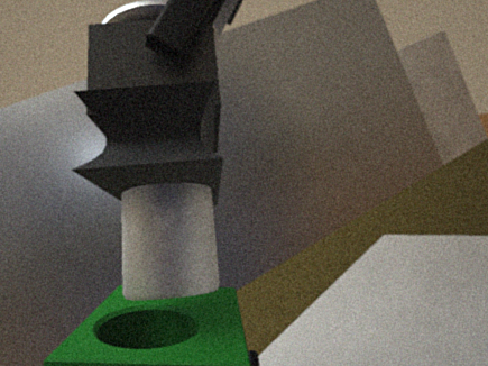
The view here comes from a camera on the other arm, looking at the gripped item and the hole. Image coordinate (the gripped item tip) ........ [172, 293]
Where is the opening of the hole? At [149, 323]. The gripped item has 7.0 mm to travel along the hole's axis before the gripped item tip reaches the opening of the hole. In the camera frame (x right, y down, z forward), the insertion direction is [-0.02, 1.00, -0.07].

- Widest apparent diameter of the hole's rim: 102 px
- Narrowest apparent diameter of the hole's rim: 40 px
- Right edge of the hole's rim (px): [198, 321]
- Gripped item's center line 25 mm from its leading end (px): [167, 195]
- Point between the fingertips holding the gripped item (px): [151, 96]
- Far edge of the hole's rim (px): [151, 305]
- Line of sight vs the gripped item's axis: 85°
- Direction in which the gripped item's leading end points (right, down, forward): [0.08, 0.96, -0.27]
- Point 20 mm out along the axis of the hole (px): [151, 240]
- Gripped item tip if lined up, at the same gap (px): [150, 294]
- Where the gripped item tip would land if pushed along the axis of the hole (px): [171, 321]

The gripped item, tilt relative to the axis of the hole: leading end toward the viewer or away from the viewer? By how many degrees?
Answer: 12° toward
